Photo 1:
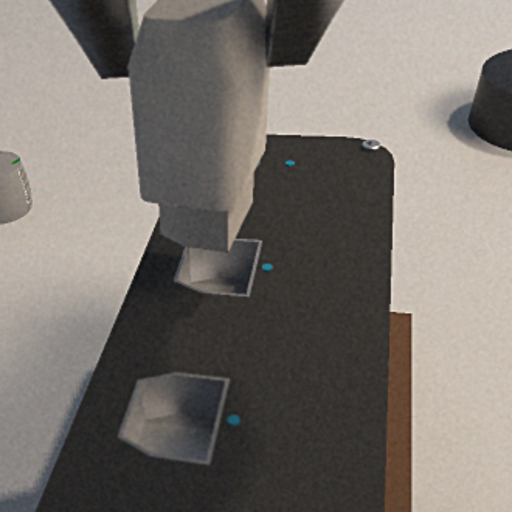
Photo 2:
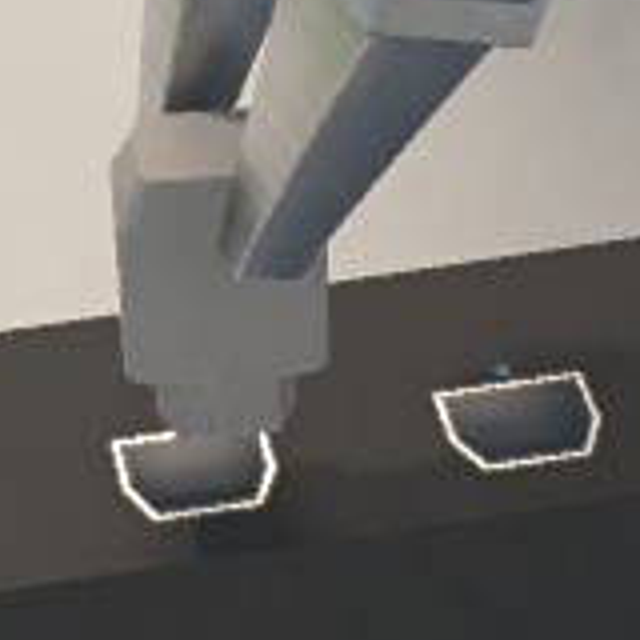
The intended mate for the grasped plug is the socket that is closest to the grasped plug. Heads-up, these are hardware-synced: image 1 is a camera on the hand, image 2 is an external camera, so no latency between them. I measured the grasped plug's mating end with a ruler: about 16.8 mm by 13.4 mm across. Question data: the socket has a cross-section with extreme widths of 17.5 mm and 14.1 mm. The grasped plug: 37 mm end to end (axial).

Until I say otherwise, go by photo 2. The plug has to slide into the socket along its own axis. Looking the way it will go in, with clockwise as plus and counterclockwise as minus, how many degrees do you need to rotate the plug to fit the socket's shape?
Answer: -7°
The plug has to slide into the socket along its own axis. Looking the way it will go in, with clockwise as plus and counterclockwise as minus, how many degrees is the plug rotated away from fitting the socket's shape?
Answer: +7°
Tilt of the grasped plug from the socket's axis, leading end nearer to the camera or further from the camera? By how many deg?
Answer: 0°
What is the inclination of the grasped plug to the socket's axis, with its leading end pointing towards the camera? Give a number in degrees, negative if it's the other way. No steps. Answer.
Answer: 0
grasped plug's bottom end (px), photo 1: x=205, y=222
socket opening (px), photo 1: x=217, y=264
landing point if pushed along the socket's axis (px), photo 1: x=206, y=275
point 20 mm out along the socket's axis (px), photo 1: x=217, y=171
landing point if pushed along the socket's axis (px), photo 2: x=228, y=475
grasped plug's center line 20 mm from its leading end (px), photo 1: x=203, y=114
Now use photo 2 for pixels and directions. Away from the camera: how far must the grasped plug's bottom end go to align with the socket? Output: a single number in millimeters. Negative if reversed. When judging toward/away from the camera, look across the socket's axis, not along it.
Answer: +1.0
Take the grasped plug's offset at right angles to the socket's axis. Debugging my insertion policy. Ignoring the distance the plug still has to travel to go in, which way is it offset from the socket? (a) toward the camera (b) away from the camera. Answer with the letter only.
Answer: a
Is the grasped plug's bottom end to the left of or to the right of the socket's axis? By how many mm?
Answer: 3.9 mm right
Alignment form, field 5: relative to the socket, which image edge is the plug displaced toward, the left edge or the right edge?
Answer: Right edge
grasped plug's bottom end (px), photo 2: x=226, y=401
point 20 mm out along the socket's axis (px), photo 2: x=190, y=343
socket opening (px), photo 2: x=197, y=471
